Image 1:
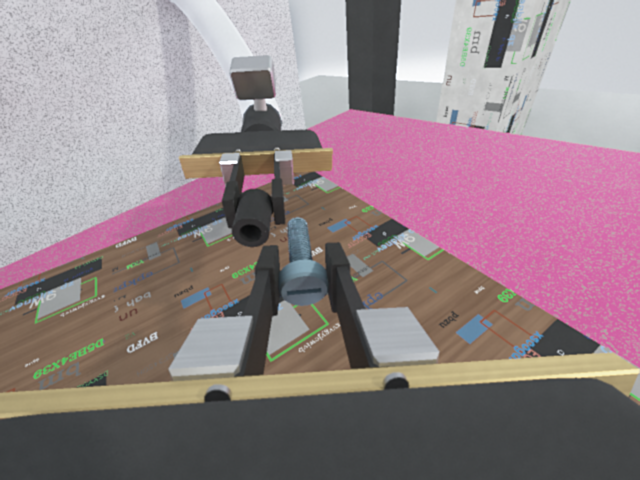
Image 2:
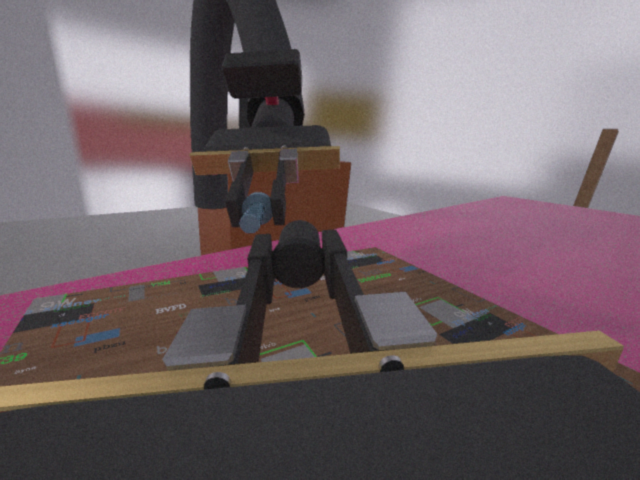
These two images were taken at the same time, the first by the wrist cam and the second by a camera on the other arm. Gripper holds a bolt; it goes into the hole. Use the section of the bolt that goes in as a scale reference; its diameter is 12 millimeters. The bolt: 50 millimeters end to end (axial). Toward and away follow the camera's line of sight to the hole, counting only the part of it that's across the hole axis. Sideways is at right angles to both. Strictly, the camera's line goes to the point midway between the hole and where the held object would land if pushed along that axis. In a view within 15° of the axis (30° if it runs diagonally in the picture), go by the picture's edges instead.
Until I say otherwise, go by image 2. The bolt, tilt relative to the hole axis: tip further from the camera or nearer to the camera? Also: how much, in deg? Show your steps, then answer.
Tip at (249, 224)
30 mm back along its center line: (256, 213)
If it were straight, that would be at (258, 211)
The difference has a component of 2.1 px further from the camera
At about 1.4 px/mm, that's 2.1 / 1.4 = 1.5 mm
Its rear end leans asin(1.5 / 30) = 3° that way, so its tip points nearer to the camera
=> nearer, 3°
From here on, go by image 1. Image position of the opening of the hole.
(250, 233)
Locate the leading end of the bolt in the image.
(297, 225)
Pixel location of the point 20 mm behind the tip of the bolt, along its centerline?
(299, 248)
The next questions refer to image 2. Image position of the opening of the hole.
(299, 239)
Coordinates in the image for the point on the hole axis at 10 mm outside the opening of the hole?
(300, 233)
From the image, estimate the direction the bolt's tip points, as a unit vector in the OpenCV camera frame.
[0.07, 0.33, -0.94]
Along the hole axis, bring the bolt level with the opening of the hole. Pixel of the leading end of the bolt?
(247, 227)
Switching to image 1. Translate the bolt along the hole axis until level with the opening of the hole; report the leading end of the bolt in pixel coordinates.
(297, 219)
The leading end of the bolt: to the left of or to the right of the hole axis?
right
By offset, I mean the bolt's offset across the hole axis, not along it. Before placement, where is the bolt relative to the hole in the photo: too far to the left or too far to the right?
It's too far to the right.
